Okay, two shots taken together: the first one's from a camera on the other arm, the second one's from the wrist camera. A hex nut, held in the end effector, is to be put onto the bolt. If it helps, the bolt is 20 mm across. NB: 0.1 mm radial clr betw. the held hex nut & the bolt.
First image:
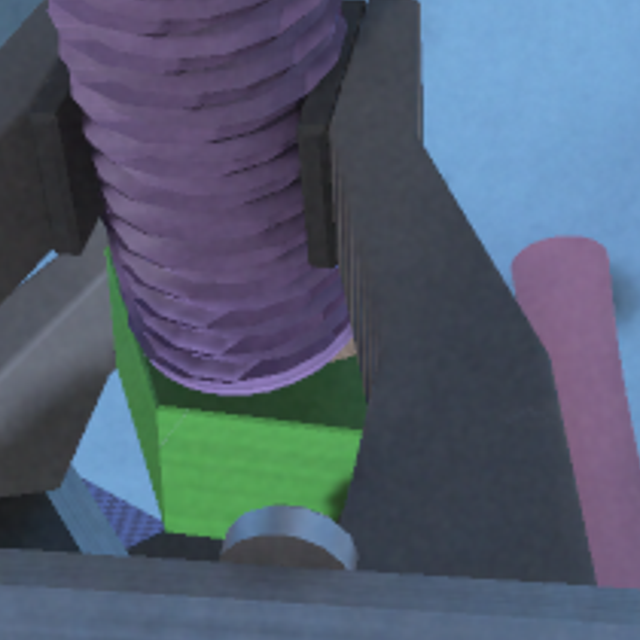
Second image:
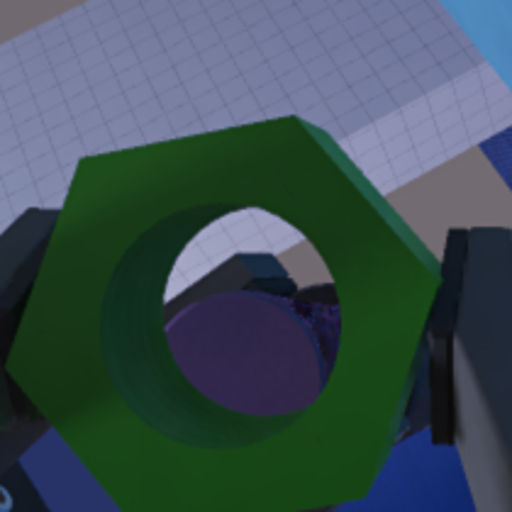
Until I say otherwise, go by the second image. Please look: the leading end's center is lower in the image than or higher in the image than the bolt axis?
higher
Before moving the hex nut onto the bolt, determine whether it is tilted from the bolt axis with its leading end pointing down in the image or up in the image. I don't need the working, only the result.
up
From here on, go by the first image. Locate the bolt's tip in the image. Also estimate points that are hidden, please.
(253, 298)
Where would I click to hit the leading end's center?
(309, 270)
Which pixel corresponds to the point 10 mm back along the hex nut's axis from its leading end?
(307, 343)
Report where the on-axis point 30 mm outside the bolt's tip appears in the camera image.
(290, 502)
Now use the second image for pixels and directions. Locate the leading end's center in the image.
(265, 310)
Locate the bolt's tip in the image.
(233, 384)
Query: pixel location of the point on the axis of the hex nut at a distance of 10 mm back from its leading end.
(240, 318)
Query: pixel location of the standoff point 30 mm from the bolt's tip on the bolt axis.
(124, 395)
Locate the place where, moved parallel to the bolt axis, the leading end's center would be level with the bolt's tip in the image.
(281, 312)
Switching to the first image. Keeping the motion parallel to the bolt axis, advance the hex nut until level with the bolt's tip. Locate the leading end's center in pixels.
(301, 221)
